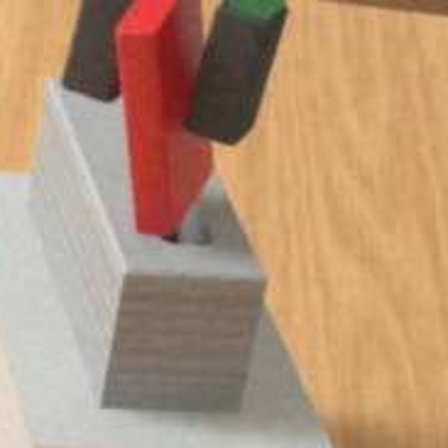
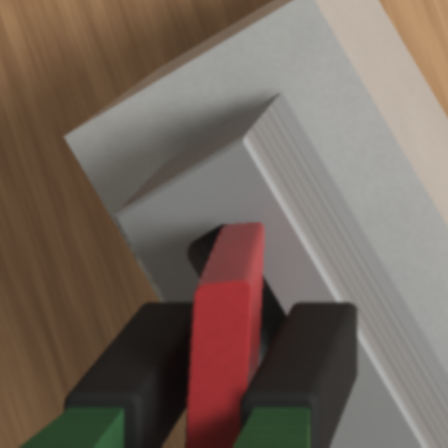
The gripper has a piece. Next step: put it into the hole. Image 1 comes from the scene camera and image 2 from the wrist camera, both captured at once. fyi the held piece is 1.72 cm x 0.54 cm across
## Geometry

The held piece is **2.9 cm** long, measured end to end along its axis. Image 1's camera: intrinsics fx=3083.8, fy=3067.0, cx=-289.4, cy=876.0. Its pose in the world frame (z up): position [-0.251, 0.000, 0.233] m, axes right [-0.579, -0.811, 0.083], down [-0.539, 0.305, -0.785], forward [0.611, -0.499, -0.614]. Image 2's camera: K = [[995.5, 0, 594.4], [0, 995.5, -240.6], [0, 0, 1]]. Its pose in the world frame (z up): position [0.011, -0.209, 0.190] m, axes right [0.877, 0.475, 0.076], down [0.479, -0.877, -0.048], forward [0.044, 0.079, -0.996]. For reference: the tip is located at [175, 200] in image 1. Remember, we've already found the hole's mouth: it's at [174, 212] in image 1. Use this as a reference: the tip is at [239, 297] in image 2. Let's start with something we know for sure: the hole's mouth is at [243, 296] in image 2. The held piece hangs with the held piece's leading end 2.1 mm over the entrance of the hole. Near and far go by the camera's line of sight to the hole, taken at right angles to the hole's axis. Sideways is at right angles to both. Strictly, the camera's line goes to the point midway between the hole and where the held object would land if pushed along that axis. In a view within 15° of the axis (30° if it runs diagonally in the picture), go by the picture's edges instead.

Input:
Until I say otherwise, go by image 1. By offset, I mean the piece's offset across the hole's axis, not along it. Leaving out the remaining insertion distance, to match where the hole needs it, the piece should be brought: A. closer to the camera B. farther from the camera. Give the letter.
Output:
B
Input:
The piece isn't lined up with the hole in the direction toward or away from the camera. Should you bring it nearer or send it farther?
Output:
Farther
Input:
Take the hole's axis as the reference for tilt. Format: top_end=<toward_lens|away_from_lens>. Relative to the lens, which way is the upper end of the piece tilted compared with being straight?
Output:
top_end=toward_lens
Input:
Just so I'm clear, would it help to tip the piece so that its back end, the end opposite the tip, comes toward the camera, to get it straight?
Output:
No
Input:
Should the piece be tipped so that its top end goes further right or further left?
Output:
right
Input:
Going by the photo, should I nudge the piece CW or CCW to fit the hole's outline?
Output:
Nudge it 31° CCW.
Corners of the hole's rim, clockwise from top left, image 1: [136, 180], [186, 182], [214, 246], [163, 244]
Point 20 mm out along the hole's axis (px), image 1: [202, 70]
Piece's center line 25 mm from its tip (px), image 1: [160, 29]
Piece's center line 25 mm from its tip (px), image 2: [222, 364]
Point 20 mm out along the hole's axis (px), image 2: [191, 388]
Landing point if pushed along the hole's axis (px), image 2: [243, 289]
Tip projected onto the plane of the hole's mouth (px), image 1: [172, 215]
